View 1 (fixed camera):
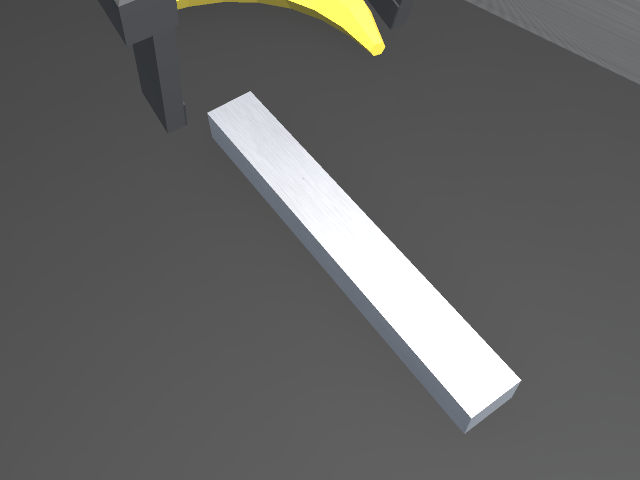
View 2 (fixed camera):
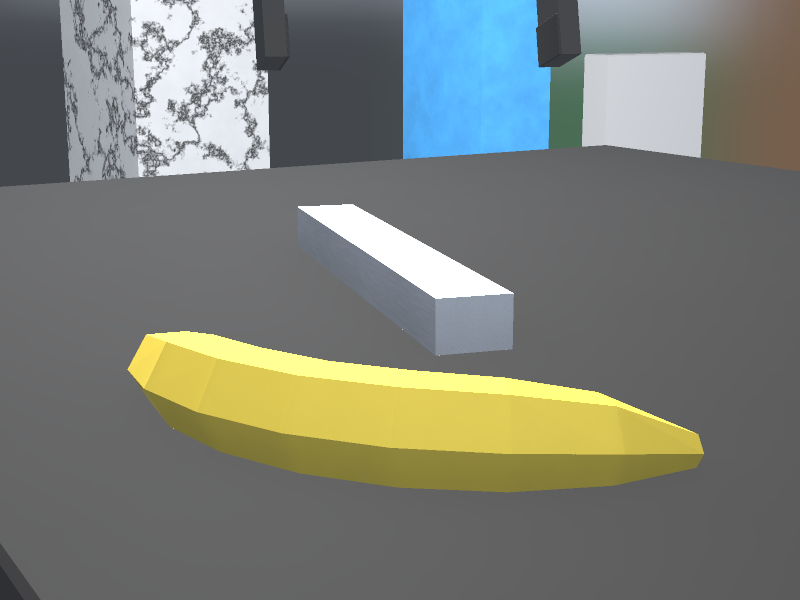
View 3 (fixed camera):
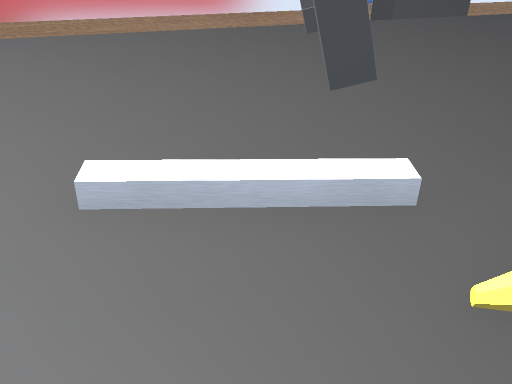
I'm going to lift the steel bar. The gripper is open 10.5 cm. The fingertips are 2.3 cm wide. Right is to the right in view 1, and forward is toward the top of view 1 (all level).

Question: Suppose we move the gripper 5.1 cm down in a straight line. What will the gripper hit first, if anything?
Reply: Nothing
